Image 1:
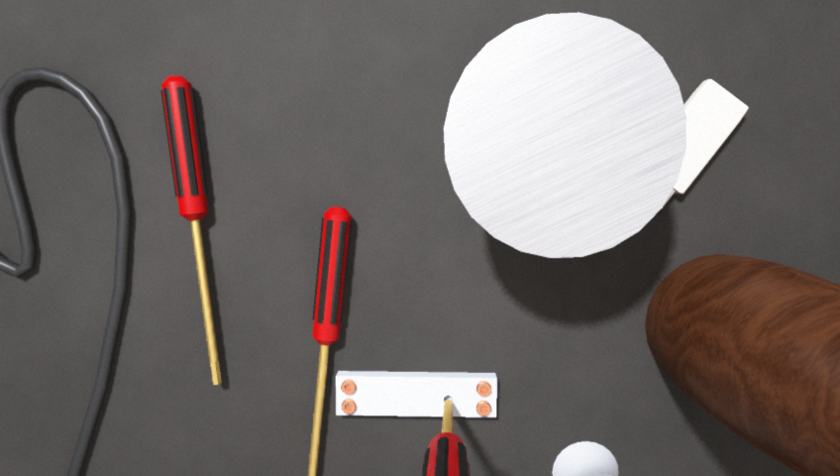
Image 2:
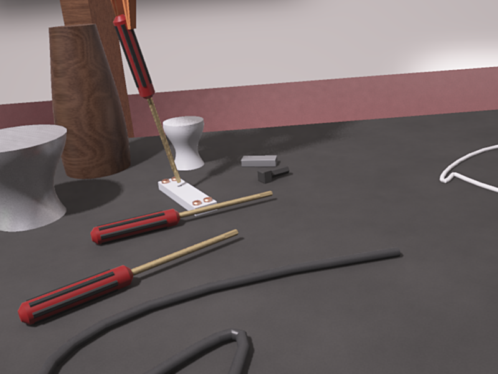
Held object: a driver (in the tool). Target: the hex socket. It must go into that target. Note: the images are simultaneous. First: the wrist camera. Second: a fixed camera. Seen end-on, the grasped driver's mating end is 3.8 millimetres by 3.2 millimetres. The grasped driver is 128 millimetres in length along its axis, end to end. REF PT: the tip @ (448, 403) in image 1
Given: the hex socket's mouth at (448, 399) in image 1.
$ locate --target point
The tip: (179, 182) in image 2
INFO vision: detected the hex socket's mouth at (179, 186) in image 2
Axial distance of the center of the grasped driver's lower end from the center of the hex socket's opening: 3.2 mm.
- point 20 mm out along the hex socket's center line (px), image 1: (449, 420)
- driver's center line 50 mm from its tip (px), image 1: (447, 432)
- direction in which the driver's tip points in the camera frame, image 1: [0.06, 0.10, 0.99]
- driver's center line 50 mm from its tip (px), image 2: (158, 123)
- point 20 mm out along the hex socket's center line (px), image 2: (176, 161)
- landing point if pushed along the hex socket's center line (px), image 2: (179, 185)
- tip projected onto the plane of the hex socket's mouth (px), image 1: (448, 400)

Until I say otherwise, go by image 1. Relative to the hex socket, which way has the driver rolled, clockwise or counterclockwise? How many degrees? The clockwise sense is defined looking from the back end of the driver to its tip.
Can't tell exactly from this view: somewhere between 15° clockwise and 13° counterclockwise. A closer look or another angle would help.

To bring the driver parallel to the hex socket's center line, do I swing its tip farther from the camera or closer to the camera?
closer

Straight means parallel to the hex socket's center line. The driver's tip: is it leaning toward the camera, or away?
away

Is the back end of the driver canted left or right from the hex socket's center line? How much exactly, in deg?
left, 1°

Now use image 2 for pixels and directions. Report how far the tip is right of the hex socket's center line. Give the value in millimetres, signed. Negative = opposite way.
0.2

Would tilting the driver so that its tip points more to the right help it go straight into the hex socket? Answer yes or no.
no

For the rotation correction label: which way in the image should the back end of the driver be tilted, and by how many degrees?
Right, 11°
